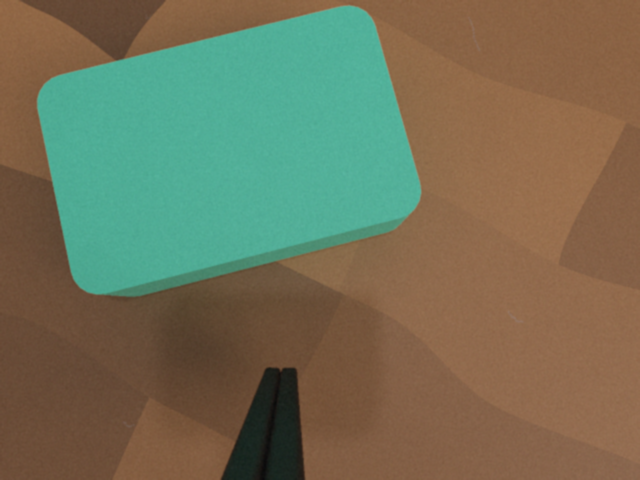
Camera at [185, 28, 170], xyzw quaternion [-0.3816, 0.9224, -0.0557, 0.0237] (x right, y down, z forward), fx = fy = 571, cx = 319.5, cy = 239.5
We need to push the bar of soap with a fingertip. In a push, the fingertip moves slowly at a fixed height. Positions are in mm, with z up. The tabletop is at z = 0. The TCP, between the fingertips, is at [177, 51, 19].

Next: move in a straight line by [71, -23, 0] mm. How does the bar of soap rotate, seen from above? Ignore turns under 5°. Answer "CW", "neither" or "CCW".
CW

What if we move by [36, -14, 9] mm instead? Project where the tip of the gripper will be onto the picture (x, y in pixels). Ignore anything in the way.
[217, 253]

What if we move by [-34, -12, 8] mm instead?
[413, 466]
